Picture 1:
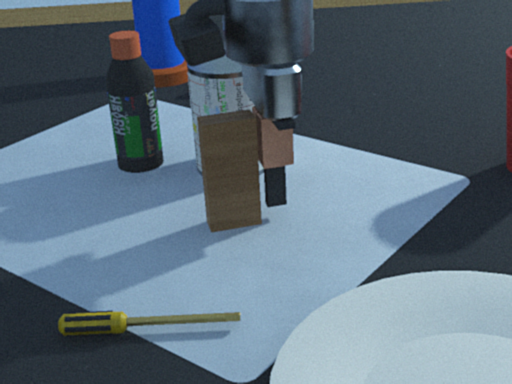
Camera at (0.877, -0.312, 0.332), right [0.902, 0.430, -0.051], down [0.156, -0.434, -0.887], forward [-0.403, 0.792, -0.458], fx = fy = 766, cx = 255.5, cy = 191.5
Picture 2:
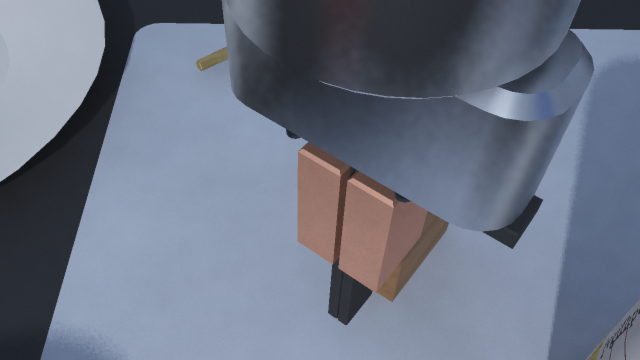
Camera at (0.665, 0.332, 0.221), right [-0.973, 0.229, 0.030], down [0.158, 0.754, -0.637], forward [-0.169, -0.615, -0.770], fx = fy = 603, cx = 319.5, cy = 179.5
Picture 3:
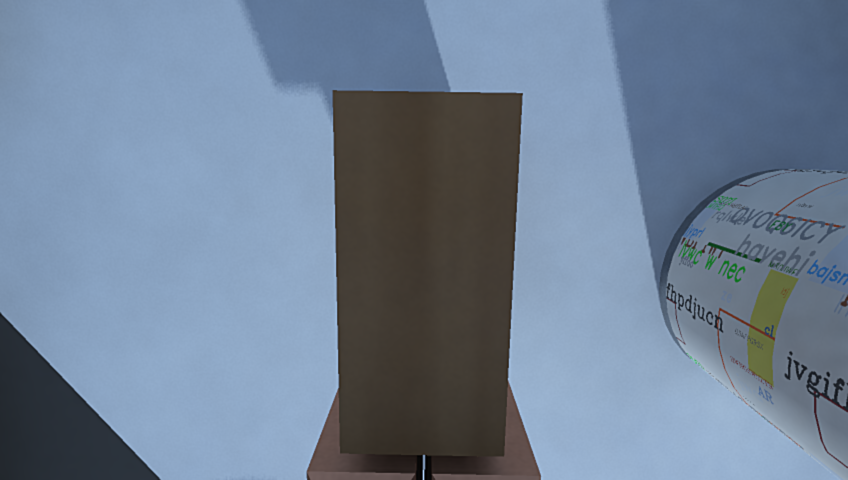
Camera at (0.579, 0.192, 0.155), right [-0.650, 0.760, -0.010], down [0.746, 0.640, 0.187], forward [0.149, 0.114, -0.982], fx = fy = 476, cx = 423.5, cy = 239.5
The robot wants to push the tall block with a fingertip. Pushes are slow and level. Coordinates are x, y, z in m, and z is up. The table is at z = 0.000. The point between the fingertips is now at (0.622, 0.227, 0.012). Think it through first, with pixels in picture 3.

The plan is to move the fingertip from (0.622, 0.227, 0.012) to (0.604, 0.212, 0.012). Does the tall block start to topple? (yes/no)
Center of mass: (426, 223)
Path: (426, 326) to (427, 255)
The push is 0.012 m up, and the edge of the base is 0.023 m past the center of mass.
Tipping takes table friction over about 1.9, and most tables have less.
Answer: no
